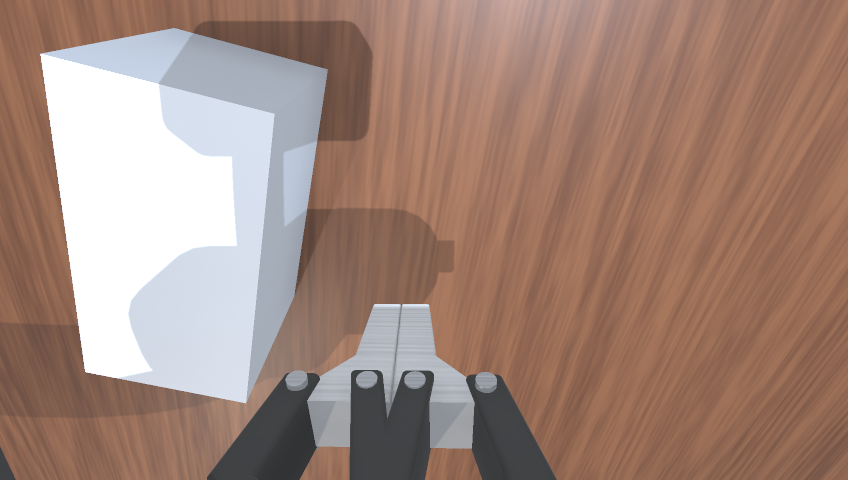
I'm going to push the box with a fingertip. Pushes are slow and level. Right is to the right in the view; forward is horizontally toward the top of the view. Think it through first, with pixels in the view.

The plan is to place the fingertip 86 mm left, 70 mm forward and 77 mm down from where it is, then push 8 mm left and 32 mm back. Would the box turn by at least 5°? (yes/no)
Center of mass: (210, 216)
Path: (170, 25) to (171, 116)
Looking along the push, its line passes 2 mm right of the center of mass.
That leaves almost no lever to turn it.
Answer: no
